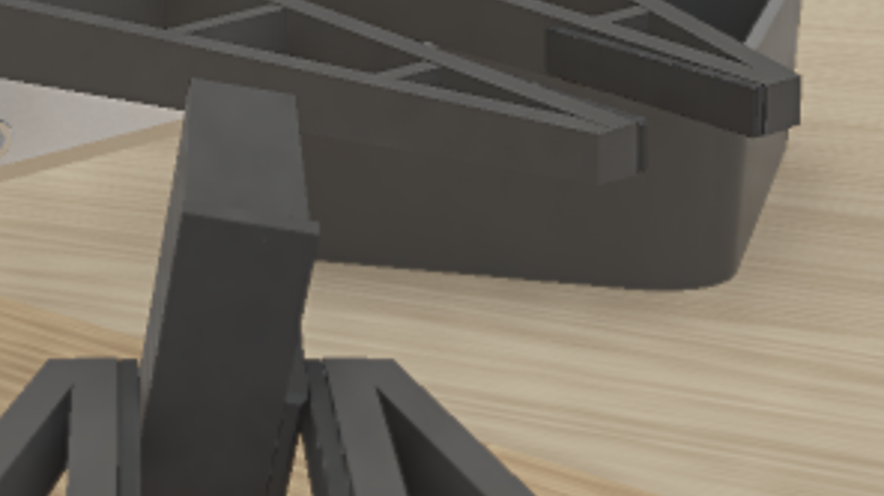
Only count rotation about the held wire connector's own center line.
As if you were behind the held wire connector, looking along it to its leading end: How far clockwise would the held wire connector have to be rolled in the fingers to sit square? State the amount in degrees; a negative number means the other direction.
-9.0

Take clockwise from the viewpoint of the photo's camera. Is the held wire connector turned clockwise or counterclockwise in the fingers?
clockwise

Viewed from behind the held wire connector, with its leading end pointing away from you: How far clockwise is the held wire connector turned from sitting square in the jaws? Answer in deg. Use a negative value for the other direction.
9.0

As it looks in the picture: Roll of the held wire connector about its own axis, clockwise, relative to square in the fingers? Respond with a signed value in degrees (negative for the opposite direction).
9.0
